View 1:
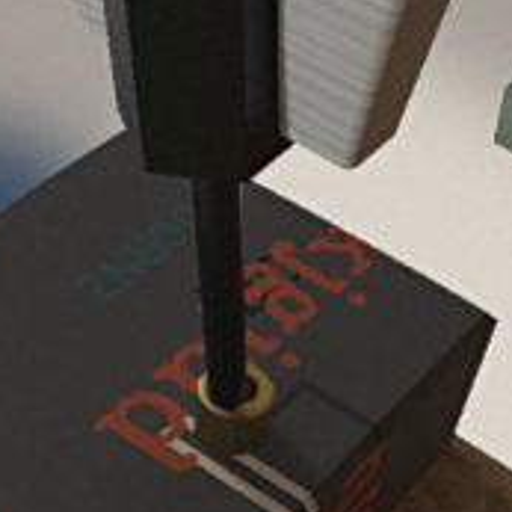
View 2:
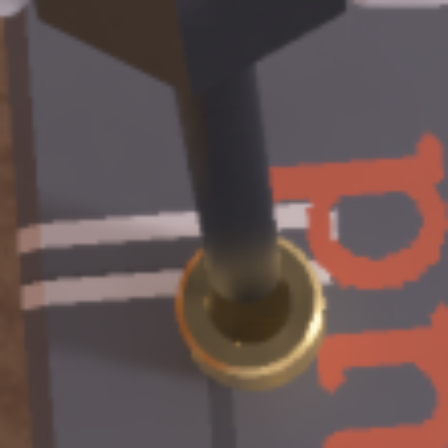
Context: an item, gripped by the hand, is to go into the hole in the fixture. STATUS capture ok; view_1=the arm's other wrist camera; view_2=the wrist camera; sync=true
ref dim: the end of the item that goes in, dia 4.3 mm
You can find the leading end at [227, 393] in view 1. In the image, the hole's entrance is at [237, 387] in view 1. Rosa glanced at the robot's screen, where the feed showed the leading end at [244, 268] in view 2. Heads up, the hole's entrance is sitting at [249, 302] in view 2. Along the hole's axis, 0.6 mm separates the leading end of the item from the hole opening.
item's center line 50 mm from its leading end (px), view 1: [209, 33]
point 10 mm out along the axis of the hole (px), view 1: [247, 322]
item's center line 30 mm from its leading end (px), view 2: [208, 42]
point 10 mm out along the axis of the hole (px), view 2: [241, 274]
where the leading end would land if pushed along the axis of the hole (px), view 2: [245, 270]
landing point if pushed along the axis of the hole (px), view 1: [227, 397]
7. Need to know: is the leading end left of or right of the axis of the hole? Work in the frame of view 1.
left
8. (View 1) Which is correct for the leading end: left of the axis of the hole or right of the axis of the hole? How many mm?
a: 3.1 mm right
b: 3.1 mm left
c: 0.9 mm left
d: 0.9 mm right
c
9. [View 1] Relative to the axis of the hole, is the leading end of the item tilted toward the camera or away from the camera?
away
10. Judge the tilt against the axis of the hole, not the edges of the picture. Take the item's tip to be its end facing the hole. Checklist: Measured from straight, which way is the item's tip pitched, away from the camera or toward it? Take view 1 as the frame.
The tip is pitched 10° away from the camera.
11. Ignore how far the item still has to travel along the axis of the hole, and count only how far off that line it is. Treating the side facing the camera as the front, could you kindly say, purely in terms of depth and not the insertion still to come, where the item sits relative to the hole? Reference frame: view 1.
In front of it
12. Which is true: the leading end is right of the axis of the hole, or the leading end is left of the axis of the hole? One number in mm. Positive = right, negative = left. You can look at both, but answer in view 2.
-0.2
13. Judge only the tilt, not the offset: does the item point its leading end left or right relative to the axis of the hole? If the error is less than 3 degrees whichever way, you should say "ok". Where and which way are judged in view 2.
ok
